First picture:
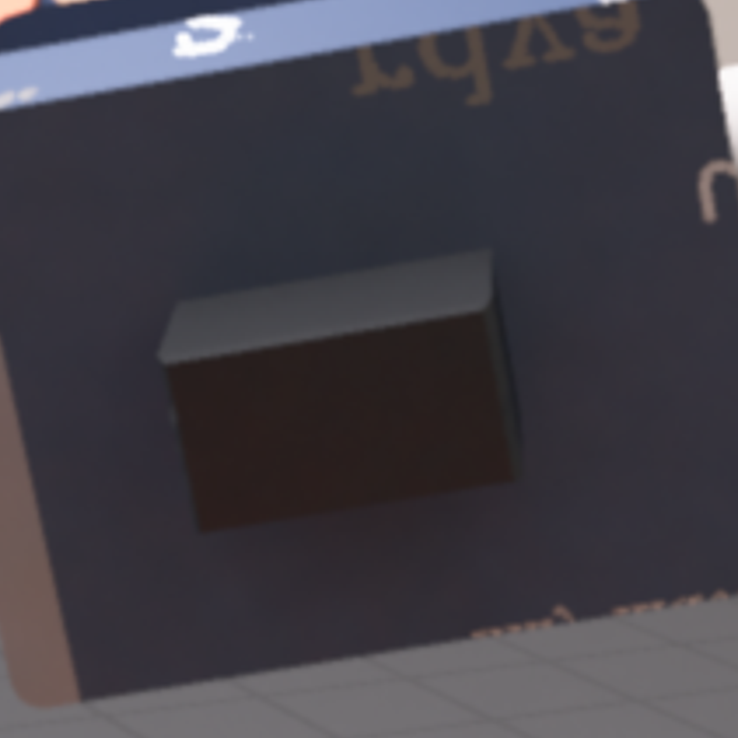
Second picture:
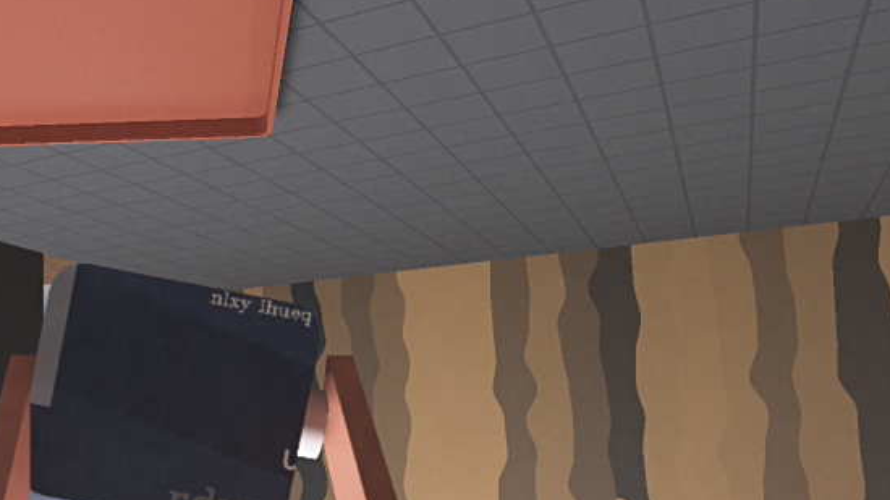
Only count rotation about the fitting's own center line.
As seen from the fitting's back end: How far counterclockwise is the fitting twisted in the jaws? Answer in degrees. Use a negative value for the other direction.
-10.9

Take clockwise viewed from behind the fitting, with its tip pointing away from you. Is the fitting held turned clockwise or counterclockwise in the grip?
clockwise

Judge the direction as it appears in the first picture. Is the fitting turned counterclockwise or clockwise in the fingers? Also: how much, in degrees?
counterclockwise, 10.9°

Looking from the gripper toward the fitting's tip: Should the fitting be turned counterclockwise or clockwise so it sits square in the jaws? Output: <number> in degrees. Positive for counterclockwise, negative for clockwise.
10.9
